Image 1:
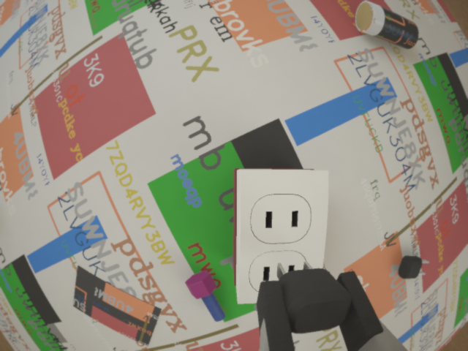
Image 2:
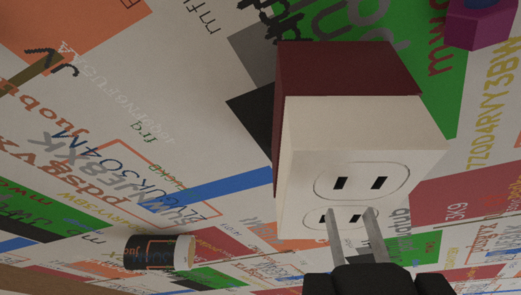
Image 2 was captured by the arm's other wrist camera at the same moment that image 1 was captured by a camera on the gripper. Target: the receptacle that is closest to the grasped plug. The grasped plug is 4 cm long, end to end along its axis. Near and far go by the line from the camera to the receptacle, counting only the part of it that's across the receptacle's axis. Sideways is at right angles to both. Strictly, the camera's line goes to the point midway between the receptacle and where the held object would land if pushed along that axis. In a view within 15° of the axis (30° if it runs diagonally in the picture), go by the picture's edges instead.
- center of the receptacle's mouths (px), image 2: [359, 183]
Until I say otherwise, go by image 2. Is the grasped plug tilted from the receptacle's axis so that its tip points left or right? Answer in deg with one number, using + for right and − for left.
-1
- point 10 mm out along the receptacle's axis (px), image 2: [368, 211]
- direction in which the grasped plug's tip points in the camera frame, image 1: [0.03, -0.02, 1.00]
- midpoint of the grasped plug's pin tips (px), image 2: [347, 211]
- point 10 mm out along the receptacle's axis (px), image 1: [283, 282]
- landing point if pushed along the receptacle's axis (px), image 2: [342, 191]
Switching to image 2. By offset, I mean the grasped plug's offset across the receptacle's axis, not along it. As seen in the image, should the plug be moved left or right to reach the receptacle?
Right
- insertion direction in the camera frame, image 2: [-0.01, -0.76, 0.64]
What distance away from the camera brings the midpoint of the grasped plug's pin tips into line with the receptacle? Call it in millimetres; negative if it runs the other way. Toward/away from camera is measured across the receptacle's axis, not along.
-3.7
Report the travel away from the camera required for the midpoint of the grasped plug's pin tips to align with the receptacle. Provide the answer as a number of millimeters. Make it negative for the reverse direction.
-3.7
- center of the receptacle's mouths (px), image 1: [278, 273]
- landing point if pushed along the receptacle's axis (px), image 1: [287, 262]
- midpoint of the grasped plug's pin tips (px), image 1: [291, 268]
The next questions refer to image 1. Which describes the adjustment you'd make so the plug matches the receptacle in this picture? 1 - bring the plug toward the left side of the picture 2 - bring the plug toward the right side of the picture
1
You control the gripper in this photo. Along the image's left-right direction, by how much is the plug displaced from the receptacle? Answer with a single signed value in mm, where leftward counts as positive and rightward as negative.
-6.5 mm
